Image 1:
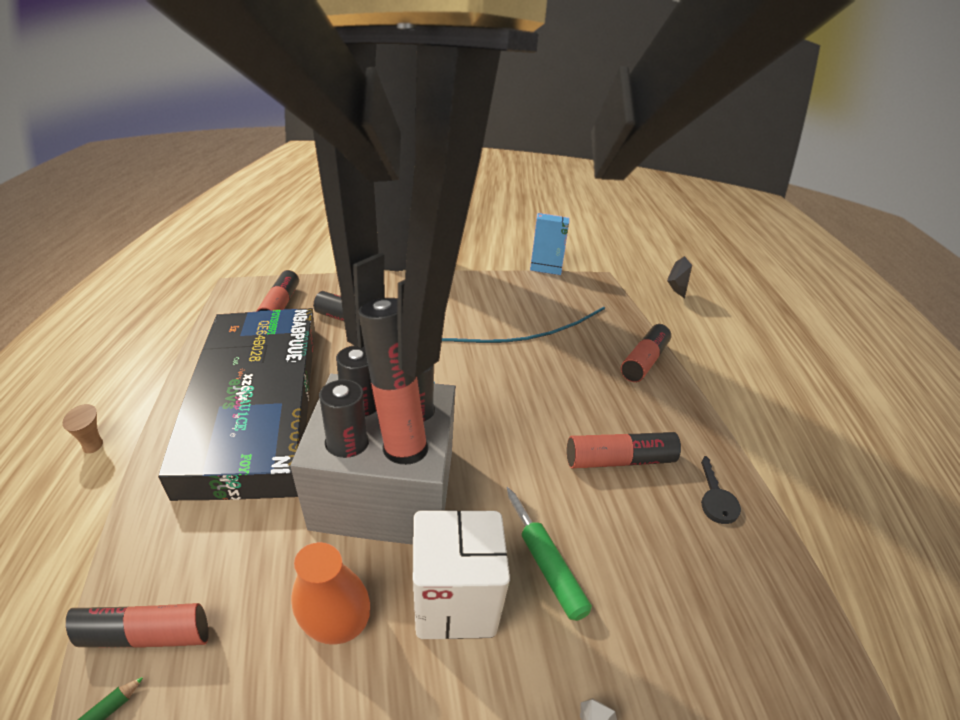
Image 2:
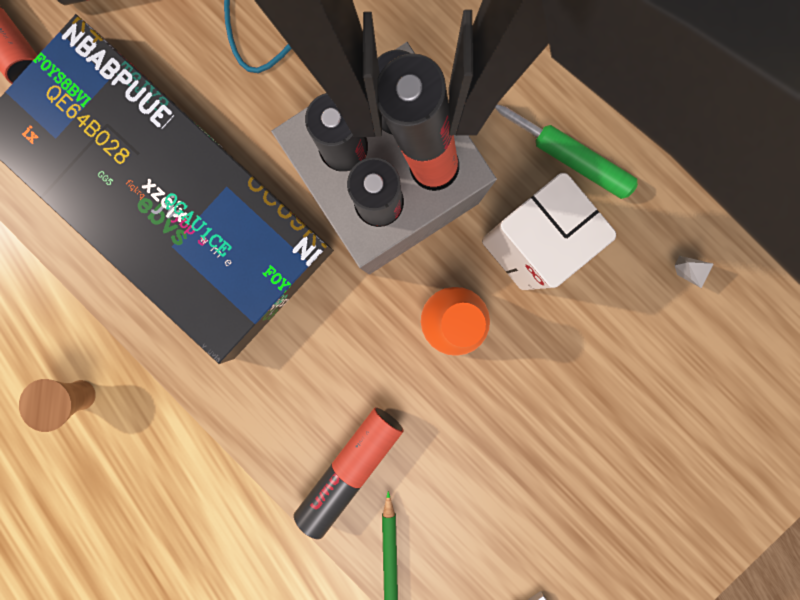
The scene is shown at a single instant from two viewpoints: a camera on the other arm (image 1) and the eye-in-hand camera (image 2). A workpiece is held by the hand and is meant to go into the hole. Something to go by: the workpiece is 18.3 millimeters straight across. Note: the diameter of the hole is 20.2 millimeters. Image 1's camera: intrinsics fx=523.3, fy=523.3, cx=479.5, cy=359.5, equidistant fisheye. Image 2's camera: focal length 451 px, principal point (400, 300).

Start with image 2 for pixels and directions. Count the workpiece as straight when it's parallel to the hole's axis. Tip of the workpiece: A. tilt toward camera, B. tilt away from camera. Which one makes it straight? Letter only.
A

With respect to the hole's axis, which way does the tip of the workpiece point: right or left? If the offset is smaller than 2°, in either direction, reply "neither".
Right

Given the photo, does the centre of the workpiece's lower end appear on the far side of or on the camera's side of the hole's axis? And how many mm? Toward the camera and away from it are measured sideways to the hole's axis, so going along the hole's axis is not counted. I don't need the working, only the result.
0 mm

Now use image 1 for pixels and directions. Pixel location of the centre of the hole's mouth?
(405, 447)

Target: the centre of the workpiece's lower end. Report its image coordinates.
(405, 443)

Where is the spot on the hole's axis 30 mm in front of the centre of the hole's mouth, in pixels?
(404, 394)

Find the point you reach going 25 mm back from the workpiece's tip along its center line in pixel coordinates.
(396, 396)

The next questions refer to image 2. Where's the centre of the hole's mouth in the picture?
(434, 165)

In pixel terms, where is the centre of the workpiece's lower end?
(434, 163)

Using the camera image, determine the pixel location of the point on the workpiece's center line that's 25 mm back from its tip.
(427, 142)

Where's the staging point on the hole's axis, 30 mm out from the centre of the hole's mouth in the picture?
(439, 138)

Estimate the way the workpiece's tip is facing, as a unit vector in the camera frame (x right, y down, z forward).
[0.17, -0.01, 0.98]

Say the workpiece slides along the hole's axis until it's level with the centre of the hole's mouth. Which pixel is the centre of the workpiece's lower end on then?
(434, 165)

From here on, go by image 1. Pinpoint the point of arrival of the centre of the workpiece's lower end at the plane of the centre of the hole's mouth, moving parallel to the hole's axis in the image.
(405, 447)

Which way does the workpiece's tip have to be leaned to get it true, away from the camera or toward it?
Away

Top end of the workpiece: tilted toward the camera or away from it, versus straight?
Away
